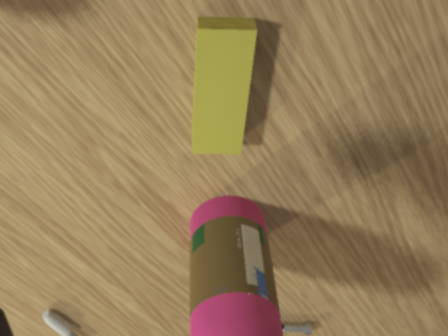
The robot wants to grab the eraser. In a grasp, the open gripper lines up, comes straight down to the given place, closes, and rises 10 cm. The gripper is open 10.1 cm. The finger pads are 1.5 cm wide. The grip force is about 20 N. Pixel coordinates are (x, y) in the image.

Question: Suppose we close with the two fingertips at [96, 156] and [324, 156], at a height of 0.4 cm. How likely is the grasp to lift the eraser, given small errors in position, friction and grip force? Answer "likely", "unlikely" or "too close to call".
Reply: too close to call
